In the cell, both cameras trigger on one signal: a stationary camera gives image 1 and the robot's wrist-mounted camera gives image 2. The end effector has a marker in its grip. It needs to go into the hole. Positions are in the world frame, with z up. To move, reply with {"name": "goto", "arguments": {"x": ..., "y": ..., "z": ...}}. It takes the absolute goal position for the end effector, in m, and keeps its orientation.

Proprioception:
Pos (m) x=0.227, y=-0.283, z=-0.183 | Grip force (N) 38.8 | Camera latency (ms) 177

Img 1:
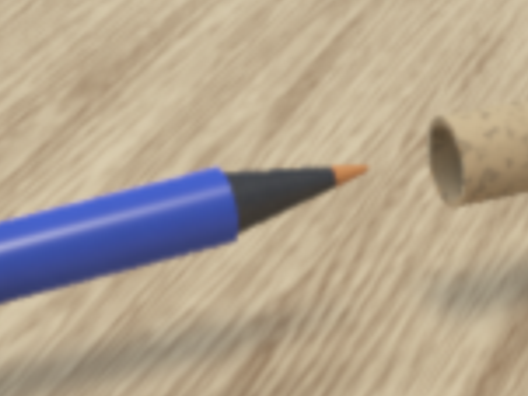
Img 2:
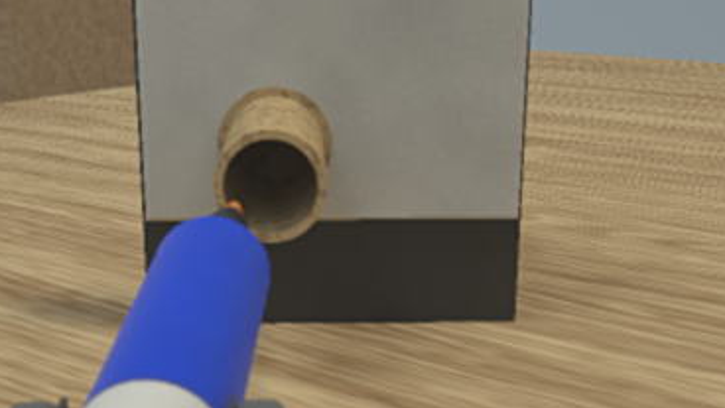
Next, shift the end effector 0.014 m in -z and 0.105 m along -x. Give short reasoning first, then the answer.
Now at x=0.227, y=-0.283, z=-0.183
Move by x=-0.105, y=0.000, z=-0.014
x: 0.227 - 0.105 = 0.122
y: -0.283 + 0.000 = -0.283
z: -0.183 - 0.014 = -0.197
Final answer: {"name": "goto", "arguments": {"x": 0.122, "y": -0.283, "z": -0.197}}
